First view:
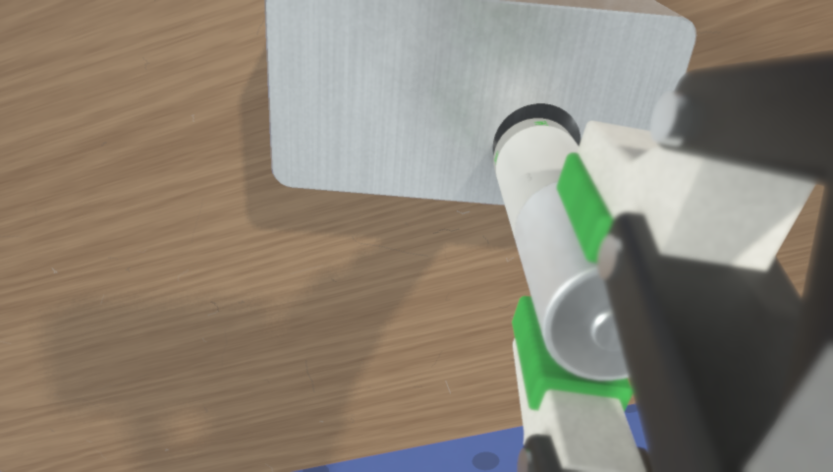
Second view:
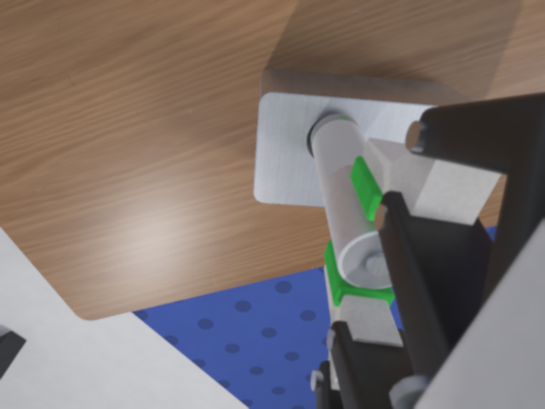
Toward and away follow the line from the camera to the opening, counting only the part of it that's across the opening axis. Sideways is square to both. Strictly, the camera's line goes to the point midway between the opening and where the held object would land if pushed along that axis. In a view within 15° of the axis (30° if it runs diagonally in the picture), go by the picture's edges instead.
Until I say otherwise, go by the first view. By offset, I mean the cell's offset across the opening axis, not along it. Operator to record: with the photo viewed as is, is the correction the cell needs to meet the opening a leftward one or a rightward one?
Rightward
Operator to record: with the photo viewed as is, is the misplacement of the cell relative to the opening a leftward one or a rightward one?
Leftward
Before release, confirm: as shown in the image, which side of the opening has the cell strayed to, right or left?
Left
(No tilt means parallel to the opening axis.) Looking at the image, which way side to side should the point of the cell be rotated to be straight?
Right
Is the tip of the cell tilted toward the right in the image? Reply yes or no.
no
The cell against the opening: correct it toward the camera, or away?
toward the camera
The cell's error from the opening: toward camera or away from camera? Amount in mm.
Away from camera, 1.6 mm.
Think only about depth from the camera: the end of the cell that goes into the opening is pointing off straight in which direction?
Away from the camera
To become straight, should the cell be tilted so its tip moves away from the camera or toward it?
It should be tilted so its tip moves toward the camera.
